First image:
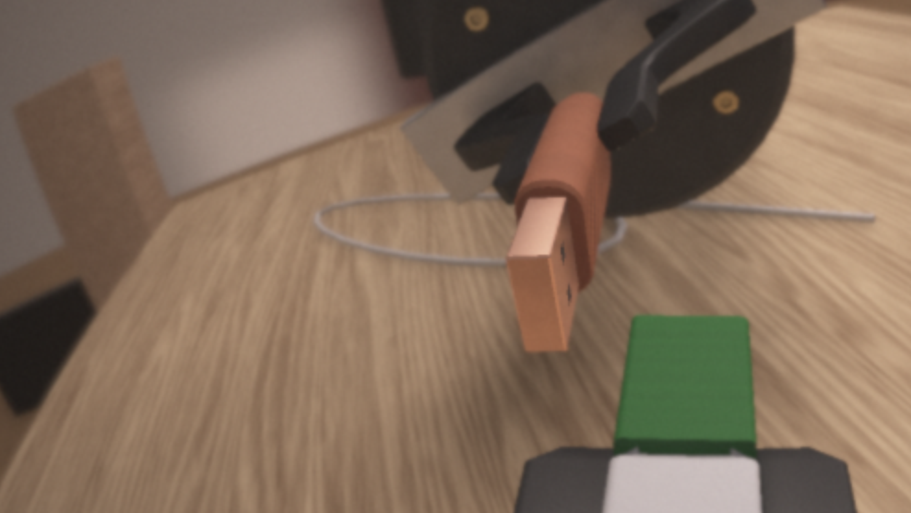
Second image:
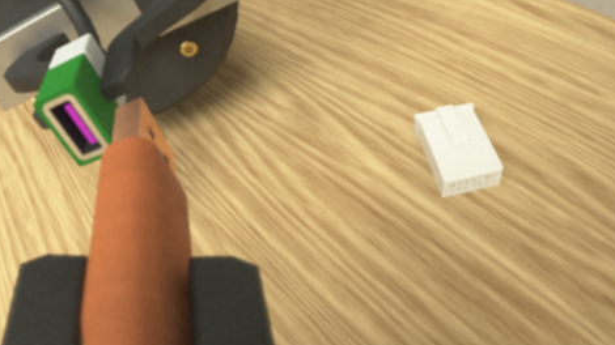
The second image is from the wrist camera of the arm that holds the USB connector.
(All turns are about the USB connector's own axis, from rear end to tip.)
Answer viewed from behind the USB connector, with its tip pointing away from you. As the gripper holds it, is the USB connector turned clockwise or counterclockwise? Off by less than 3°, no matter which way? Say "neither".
Counterclockwise
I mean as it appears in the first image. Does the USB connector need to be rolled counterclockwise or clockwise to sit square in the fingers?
Counterclockwise
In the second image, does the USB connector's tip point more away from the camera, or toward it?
Away
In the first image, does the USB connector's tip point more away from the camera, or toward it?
Toward
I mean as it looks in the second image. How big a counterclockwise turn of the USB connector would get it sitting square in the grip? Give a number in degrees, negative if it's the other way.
-27
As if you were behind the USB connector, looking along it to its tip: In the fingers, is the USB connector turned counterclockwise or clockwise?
Counterclockwise
